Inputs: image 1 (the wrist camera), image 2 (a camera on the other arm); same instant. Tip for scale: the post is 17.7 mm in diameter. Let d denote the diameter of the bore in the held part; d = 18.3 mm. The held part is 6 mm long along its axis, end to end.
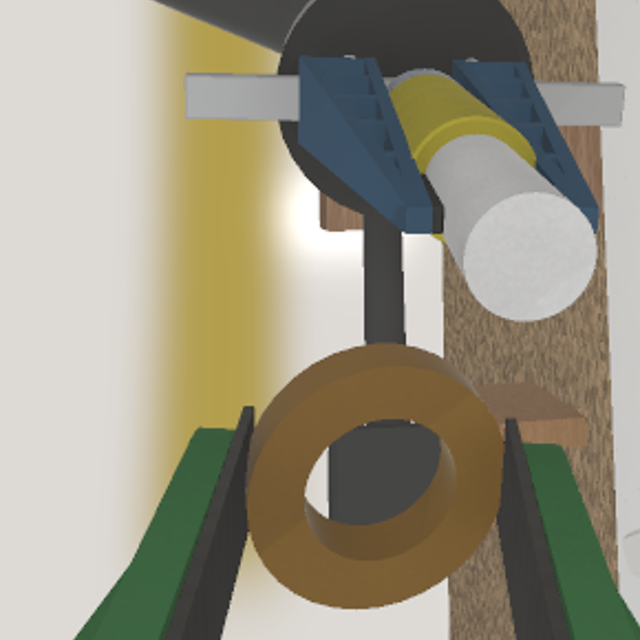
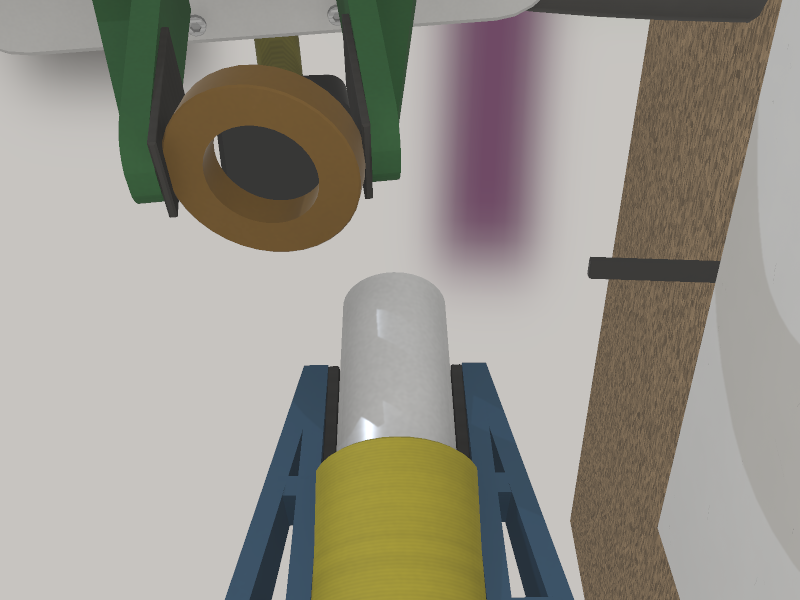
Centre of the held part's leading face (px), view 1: x=371, y=459
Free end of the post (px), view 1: x=530, y=258
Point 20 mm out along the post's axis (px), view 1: x=587, y=332
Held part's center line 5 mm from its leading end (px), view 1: x=380, y=484
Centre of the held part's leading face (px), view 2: x=261, y=176
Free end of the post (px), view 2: x=394, y=308
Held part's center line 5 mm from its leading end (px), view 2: x=268, y=158
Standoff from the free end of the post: 6 mm
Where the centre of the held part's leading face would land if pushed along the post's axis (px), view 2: x=256, y=200
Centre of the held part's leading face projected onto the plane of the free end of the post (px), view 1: x=367, y=431
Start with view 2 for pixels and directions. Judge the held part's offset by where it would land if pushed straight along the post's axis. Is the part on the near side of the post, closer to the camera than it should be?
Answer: Yes
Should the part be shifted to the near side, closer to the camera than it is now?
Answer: No
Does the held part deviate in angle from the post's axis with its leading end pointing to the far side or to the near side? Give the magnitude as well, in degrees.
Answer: 1 deg to the near side
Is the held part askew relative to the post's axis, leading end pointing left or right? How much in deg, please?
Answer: 7 deg left
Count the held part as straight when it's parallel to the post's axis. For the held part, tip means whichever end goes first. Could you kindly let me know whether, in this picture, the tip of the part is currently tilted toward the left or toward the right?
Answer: The tip is tilted toward the left.
